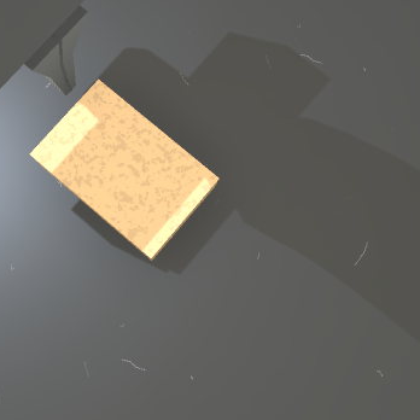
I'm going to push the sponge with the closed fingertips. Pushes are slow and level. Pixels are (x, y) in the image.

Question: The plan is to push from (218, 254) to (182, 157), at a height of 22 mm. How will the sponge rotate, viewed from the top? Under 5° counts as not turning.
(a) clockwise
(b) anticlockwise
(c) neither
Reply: b
